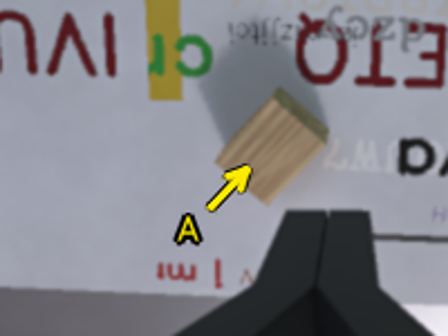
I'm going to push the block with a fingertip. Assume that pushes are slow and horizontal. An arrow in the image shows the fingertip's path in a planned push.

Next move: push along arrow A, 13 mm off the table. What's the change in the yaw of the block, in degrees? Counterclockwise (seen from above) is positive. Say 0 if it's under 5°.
0
